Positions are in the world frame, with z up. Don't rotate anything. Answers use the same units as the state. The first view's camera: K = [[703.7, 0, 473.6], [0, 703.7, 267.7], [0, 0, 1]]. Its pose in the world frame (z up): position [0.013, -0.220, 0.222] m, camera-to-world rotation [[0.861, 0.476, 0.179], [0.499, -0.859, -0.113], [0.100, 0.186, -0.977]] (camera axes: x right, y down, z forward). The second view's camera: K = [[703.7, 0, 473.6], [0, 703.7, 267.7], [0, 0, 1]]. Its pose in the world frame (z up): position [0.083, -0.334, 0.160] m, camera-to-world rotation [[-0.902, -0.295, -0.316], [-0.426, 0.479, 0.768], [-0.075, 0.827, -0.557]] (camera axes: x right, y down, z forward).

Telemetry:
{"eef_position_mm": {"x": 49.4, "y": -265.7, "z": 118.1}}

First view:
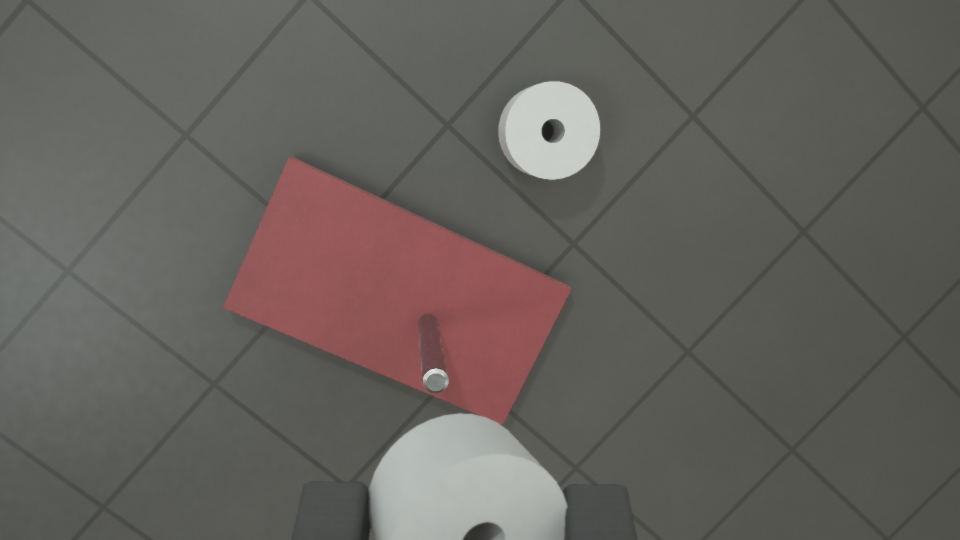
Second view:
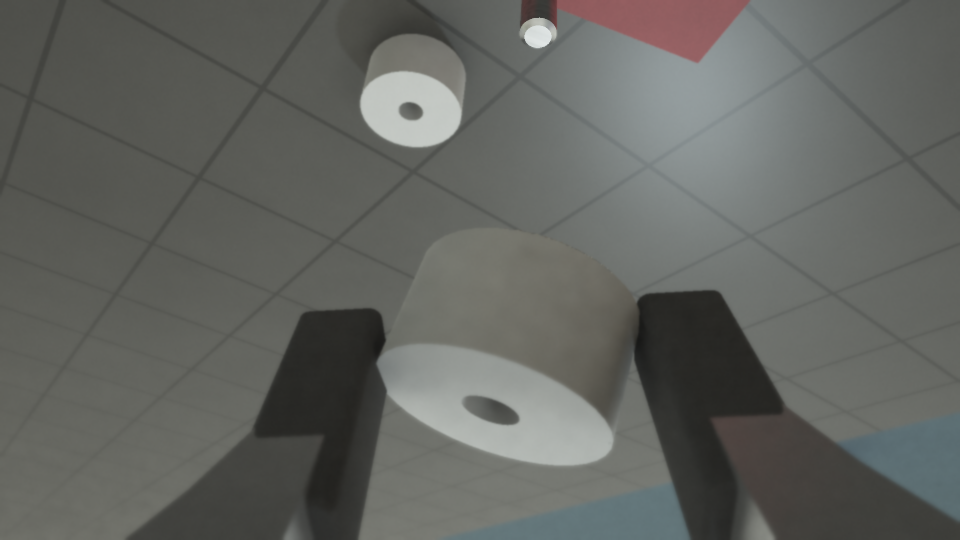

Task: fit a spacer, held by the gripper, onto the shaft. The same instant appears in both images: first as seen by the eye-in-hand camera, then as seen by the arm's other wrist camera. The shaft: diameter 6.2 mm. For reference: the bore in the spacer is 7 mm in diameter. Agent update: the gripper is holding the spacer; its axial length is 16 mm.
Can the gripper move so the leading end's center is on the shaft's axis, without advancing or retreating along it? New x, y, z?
{"x": 49.1, "y": -265.2, "z": 118.1}
